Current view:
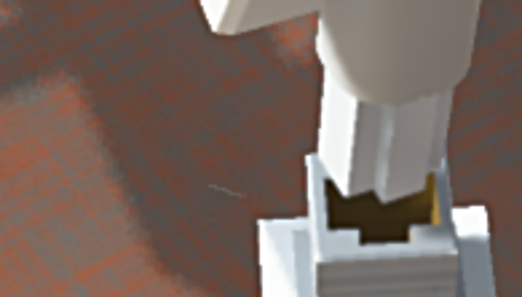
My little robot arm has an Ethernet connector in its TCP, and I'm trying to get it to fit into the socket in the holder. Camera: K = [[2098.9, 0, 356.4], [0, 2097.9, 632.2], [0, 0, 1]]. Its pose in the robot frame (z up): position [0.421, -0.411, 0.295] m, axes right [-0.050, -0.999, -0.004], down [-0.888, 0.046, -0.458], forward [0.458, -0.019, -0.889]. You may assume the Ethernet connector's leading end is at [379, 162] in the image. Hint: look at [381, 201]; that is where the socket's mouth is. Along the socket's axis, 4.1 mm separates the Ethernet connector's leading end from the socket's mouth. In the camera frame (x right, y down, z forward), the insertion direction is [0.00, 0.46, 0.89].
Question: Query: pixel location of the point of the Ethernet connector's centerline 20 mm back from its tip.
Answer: [397, 20]
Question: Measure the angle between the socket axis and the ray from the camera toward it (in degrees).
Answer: 38.9 degrees
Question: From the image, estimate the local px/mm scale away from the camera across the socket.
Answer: 7.3
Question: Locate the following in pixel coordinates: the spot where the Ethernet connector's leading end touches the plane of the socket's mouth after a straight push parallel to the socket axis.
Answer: [379, 187]
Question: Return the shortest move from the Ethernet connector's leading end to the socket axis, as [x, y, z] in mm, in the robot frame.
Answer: [-1.9, -0.1, 0.0]
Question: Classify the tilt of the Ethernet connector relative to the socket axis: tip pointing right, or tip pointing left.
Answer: Left
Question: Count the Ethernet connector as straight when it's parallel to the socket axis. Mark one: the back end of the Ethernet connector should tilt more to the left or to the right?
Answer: left
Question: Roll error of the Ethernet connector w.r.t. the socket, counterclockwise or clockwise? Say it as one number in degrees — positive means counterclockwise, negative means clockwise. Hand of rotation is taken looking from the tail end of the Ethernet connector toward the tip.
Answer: 22.6
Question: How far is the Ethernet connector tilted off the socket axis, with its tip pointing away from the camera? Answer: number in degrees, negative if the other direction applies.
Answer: -4.2
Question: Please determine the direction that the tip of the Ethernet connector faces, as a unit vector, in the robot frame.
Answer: [-0.07, 0.09, -0.99]
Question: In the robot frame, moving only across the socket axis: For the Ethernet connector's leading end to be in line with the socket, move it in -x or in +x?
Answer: -x
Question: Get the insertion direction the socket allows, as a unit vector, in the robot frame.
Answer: [0.00, 0.00, -1.00]
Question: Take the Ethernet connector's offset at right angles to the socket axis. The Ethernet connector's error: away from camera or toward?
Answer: Away from the camera.
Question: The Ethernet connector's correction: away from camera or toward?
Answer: Toward the camera.
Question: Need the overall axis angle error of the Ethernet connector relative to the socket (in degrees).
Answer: 6.3 degrees
